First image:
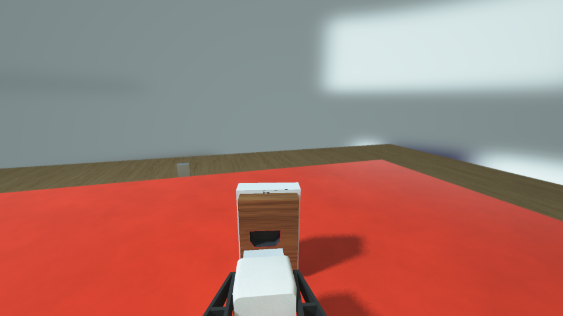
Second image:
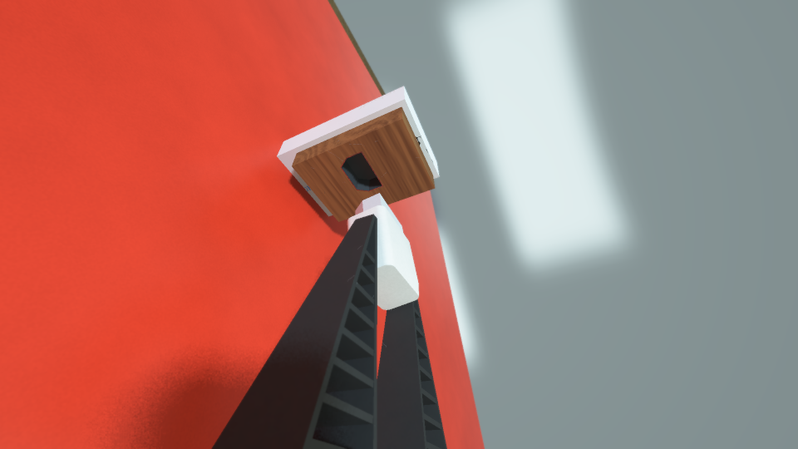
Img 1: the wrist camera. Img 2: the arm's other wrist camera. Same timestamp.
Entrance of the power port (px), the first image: (265, 238)
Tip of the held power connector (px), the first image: (263, 259)
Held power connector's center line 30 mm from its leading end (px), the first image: (265, 295)
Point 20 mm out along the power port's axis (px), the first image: (264, 255)
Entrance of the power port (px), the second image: (360, 174)
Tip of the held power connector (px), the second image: (377, 216)
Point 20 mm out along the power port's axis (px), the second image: (358, 198)
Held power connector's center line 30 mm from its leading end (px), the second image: (384, 269)
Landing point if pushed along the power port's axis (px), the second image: (379, 166)
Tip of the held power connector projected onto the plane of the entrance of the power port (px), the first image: (264, 225)

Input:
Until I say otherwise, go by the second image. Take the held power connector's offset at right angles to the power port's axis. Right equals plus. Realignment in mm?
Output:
-10 mm

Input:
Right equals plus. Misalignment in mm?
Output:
10 mm

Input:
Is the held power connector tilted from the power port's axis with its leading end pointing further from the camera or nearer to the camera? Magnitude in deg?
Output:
Further, 1°

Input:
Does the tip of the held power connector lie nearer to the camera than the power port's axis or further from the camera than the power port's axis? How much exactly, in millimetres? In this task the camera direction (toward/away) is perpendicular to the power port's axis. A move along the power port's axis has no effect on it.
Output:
Nearer, 6 mm

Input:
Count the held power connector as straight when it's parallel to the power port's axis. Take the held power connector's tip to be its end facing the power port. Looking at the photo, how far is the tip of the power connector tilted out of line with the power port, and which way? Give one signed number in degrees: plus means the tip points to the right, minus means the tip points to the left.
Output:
-7°
